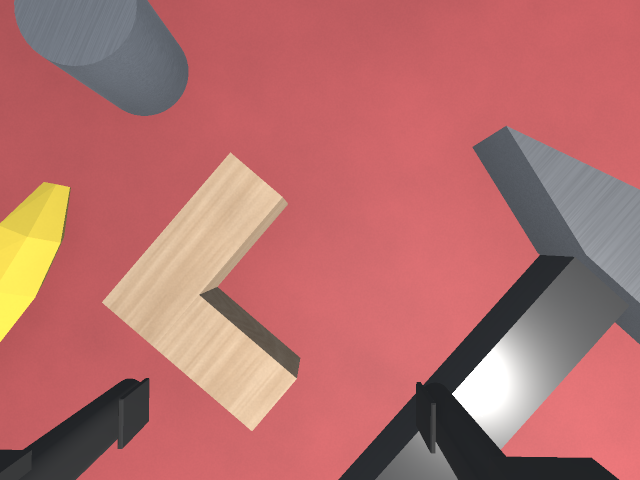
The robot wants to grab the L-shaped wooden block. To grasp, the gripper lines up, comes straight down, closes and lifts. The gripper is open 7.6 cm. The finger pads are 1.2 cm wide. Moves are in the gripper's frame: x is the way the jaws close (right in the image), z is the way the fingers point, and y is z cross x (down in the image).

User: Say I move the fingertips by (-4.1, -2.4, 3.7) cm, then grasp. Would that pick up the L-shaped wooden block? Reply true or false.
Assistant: true

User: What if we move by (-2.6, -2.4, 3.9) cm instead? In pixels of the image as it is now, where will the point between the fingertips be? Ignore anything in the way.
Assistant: (225, 297)

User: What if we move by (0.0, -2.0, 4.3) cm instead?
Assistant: (293, 305)
